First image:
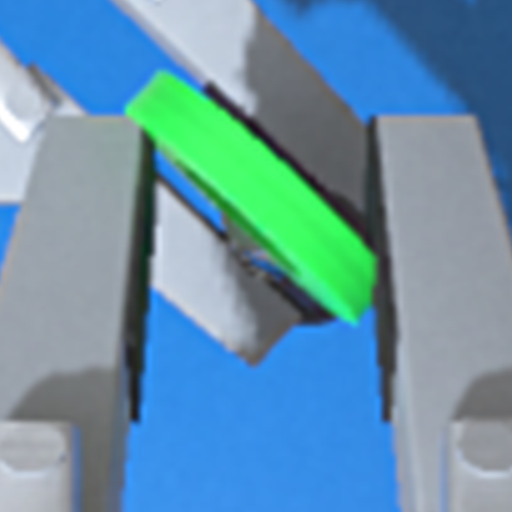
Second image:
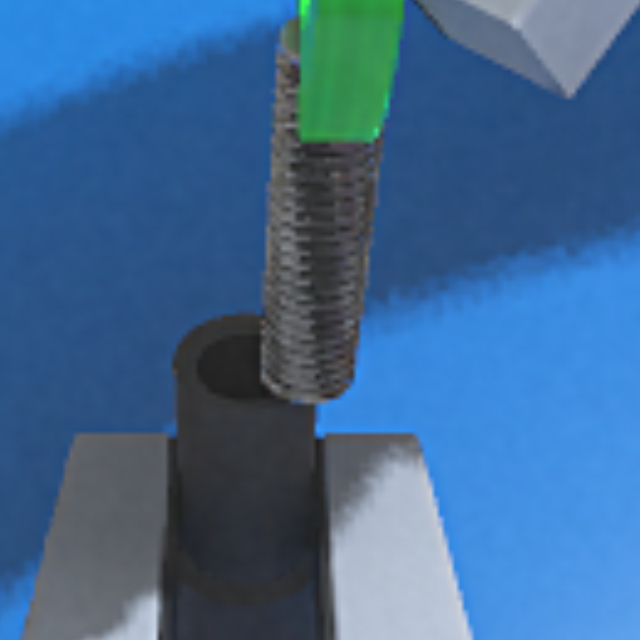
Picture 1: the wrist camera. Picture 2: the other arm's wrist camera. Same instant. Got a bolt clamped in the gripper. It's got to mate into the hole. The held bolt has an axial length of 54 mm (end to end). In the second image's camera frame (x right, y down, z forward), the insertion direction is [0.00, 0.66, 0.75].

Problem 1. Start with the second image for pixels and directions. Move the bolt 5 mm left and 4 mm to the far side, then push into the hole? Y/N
Yes. It's already straight, so go ahead.
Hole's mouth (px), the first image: [319, 240]
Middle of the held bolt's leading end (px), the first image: [267, 247]
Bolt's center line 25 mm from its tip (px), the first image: [261, 220]
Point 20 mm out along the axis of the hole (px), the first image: [326, 216]
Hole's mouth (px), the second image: [246, 360]
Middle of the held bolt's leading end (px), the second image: [307, 374]
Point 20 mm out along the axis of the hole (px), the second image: [246, 159]
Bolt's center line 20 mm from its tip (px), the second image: [324, 168]
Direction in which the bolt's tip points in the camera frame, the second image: [-0.03, 0.65, 0.76]
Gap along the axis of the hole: 2 mm
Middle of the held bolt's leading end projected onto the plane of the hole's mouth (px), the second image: [306, 392]
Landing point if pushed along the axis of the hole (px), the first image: [267, 249]
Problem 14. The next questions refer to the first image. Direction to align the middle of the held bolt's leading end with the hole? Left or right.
Right
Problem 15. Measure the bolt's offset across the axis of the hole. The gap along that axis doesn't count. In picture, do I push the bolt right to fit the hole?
Yes
